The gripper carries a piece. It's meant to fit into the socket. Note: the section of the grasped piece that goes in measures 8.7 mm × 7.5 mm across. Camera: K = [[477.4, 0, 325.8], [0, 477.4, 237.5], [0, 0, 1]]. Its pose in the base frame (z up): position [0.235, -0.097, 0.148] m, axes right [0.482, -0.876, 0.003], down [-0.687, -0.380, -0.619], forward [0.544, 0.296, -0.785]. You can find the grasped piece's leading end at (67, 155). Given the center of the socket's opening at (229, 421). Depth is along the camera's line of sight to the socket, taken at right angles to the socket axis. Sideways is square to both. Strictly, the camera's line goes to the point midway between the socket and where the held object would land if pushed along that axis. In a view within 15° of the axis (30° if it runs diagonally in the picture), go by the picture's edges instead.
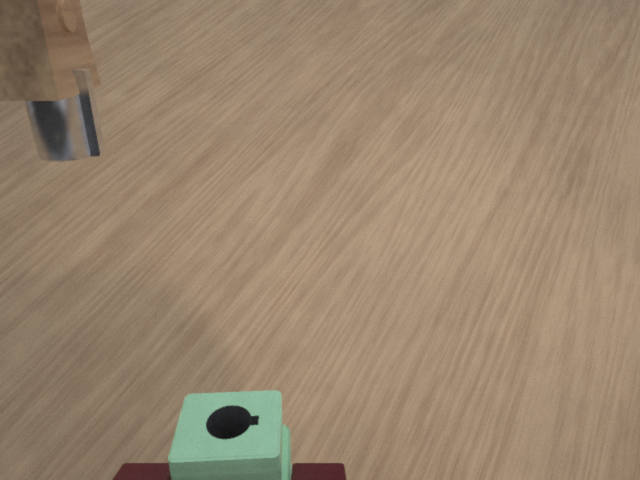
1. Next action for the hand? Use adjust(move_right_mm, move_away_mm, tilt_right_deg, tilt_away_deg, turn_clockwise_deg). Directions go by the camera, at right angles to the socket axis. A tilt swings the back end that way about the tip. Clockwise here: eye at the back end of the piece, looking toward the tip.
adjust(17.2, -12.8, 0, 0, 0)
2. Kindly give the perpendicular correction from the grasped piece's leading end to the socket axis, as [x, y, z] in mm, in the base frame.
[5.8, -20.5, 2.3]
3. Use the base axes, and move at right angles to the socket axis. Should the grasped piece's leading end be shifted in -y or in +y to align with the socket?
-y
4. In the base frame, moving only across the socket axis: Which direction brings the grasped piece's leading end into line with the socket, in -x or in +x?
+x
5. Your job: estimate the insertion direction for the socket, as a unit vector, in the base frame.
[-0.41, -0.22, -0.89]
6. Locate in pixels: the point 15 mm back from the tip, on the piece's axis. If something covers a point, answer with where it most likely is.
(43, 41)
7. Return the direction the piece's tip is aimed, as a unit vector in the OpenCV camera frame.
[-0.01, 0.91, 0.41]
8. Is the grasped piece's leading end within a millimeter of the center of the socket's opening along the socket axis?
no
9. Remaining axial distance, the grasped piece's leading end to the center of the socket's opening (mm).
45.0 mm
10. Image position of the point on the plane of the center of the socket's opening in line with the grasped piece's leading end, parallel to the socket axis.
(119, 398)
